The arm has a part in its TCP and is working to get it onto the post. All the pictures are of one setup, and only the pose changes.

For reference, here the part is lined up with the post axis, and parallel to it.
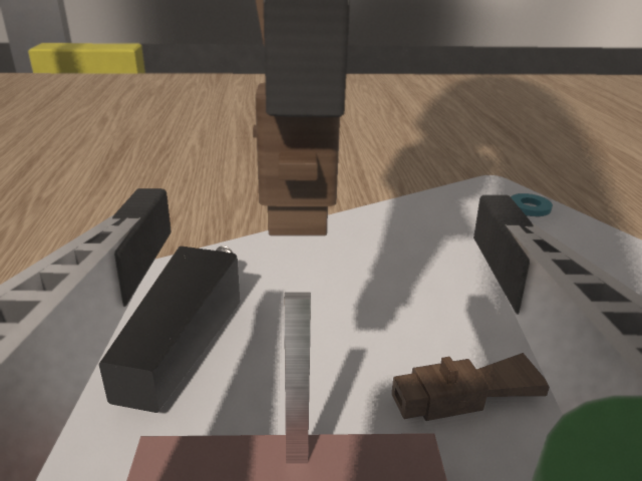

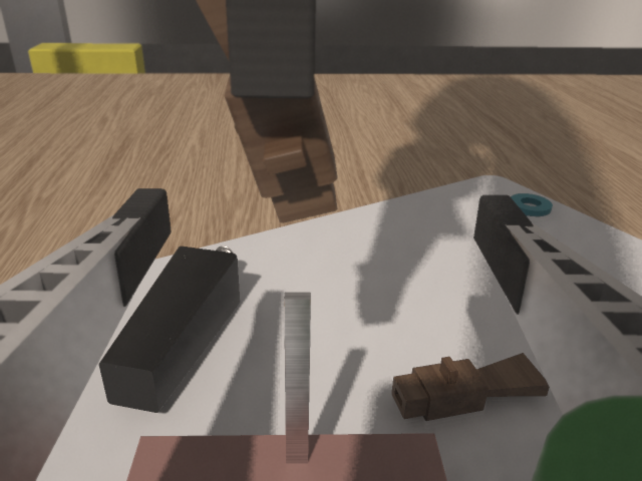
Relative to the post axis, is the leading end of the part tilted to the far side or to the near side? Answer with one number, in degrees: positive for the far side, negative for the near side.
+8
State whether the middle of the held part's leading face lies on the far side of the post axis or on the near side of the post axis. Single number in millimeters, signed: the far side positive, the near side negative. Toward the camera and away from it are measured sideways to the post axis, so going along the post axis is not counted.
+0.2
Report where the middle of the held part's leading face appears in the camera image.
(308, 206)
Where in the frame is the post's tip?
(297, 295)

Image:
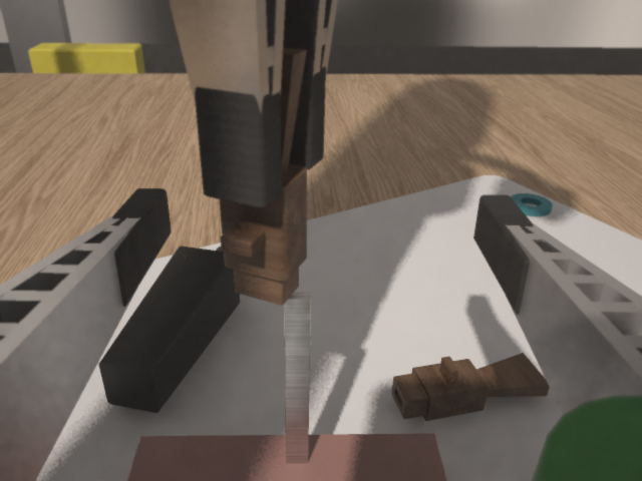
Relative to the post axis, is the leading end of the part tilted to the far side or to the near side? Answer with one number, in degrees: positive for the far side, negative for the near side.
0
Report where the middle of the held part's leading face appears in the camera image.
(267, 289)
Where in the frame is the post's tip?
(297, 295)

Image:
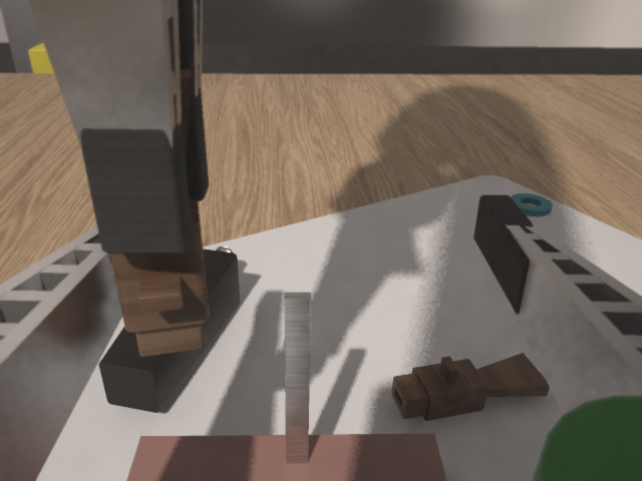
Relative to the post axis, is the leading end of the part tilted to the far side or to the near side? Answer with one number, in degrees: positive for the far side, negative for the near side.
0
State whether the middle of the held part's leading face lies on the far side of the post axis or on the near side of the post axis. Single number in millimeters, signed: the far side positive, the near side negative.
-12.8
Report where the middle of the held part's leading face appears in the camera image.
(172, 339)
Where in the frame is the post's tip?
(297, 295)

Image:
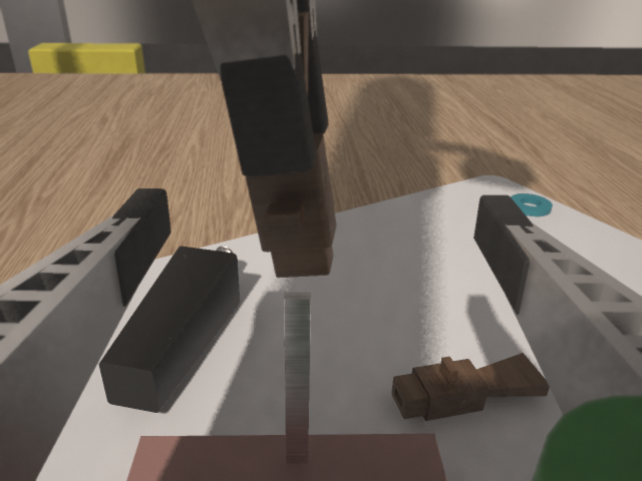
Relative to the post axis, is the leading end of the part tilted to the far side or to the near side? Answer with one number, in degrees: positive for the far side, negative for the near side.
-2
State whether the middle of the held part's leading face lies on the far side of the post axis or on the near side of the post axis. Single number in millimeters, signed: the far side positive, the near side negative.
+1.9
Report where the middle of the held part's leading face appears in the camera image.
(305, 266)
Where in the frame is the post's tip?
(297, 295)

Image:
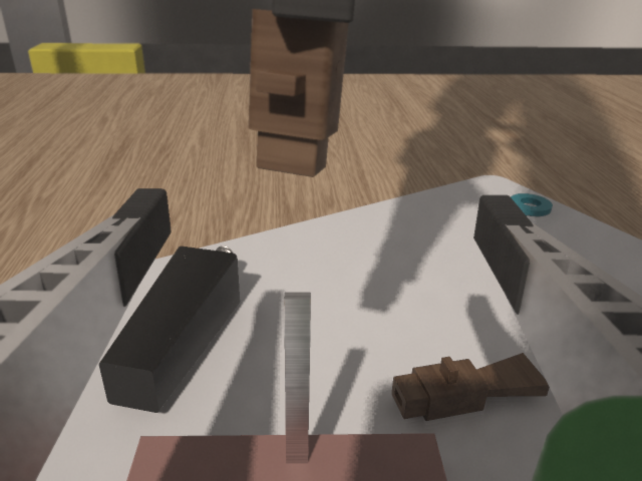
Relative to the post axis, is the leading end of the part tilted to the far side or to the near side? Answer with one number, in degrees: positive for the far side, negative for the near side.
-7
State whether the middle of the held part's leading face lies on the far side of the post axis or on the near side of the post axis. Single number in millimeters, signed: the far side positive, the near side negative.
+0.1
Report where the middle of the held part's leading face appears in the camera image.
(291, 168)
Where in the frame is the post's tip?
(297, 295)

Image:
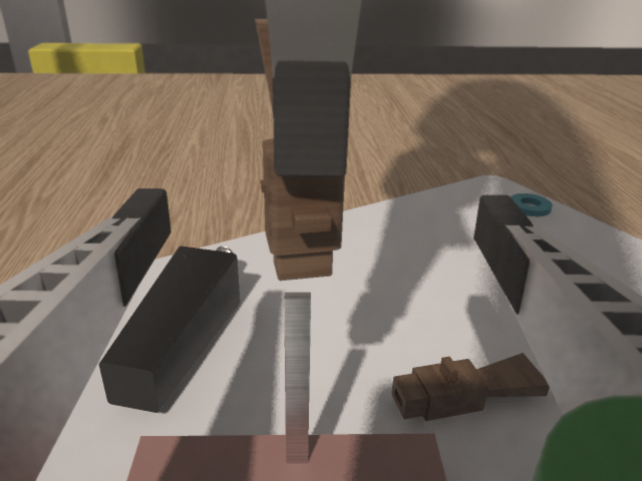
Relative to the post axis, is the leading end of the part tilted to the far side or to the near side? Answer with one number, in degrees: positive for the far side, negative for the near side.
0
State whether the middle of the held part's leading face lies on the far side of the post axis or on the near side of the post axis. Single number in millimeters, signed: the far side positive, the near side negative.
+1.9
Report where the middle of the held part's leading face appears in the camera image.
(302, 268)
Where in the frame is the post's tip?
(297, 295)

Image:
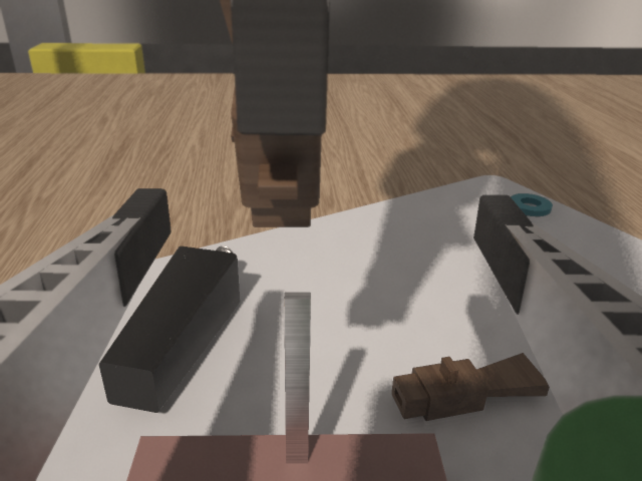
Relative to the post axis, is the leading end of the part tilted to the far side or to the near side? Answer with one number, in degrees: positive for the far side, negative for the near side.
+19
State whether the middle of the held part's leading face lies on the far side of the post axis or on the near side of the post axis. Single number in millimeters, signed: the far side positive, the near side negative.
+2.3
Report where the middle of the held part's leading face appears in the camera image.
(282, 213)
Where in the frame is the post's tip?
(297, 295)
